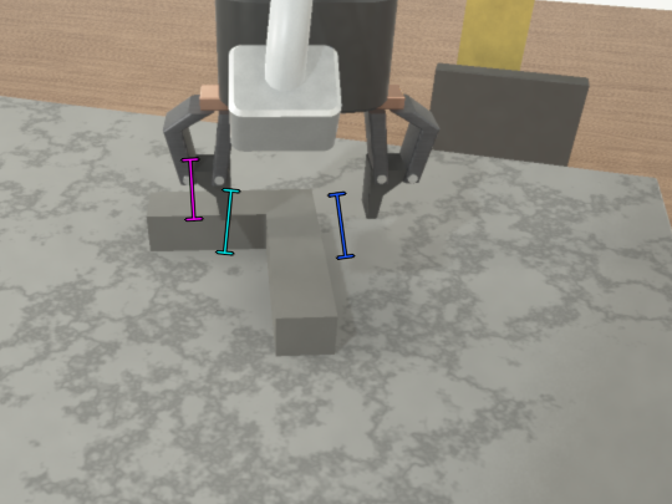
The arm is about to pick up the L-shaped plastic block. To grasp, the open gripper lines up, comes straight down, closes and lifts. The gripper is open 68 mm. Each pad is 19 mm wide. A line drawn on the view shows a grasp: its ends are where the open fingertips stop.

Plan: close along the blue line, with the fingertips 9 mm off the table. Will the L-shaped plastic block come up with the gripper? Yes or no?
No
